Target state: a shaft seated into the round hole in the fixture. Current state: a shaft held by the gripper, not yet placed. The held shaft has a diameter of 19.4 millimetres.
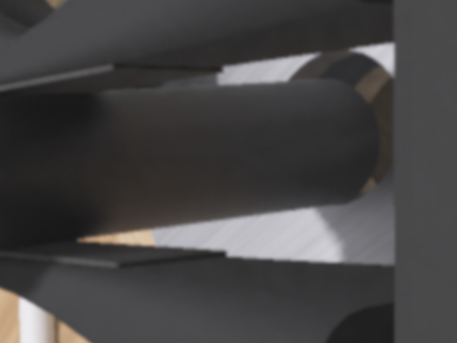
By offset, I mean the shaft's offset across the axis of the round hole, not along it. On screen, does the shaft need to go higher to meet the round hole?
Yes

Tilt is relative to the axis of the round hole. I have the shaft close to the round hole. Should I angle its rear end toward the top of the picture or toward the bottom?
Top

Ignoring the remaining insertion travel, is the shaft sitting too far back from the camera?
No.

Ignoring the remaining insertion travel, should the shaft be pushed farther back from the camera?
Yes.
